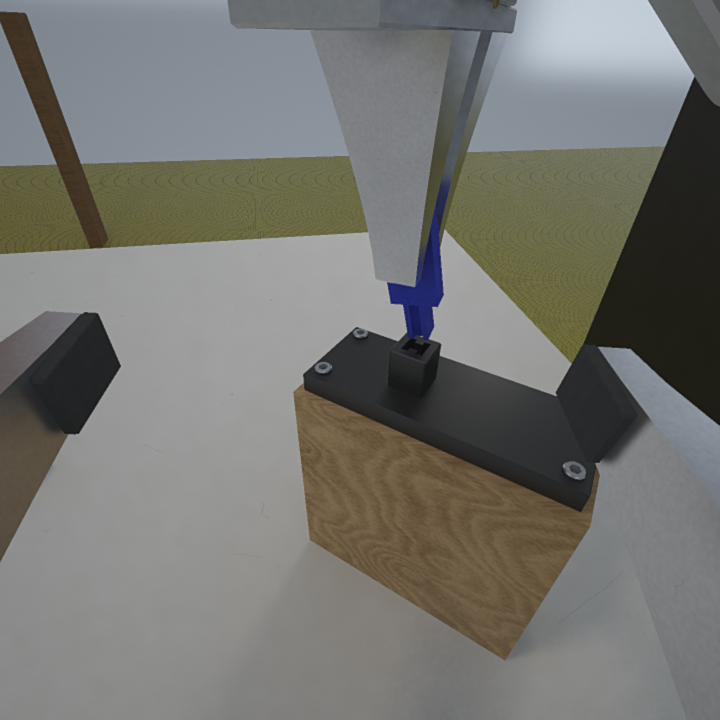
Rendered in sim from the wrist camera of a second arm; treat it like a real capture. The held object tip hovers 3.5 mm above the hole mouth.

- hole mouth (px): (416, 346)
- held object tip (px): (421, 332)
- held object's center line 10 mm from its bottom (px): (418, 308)
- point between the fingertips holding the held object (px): (408, 268)
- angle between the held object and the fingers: 11 degrees
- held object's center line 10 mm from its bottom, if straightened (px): (424, 307)
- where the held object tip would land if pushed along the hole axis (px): (420, 341)

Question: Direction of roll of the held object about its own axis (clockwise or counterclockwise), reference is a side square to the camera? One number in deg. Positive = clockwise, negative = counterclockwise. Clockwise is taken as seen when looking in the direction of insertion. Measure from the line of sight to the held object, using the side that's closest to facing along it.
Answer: 22

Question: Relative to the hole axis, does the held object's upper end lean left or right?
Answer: left

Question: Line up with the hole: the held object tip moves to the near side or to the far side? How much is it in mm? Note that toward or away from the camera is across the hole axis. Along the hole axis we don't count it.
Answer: 3.3 mm to the near side

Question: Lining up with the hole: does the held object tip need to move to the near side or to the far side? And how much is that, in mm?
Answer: 3.3 mm to the near side

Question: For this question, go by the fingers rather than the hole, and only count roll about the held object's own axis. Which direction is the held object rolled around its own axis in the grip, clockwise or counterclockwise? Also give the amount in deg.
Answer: 1 degree clockwise

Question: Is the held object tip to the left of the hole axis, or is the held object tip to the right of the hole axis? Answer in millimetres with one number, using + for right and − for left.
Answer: 1.2

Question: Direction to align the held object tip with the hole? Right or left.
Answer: left

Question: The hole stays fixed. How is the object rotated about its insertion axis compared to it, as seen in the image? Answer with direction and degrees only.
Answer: counterclockwise 7 degrees
